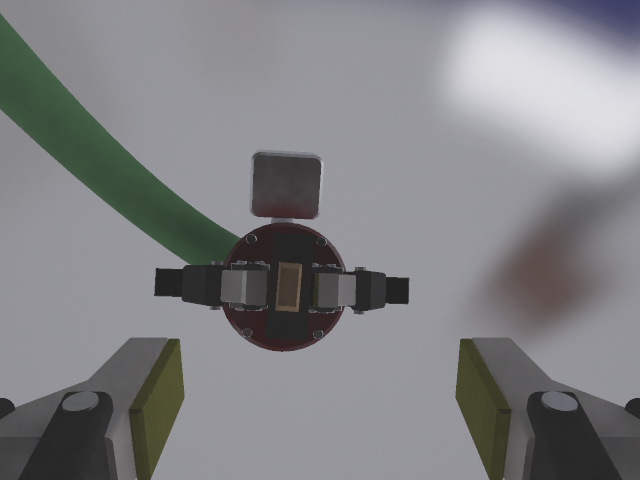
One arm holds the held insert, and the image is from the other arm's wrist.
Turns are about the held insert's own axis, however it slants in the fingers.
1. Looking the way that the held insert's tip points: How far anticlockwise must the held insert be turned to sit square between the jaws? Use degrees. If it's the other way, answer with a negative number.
-2
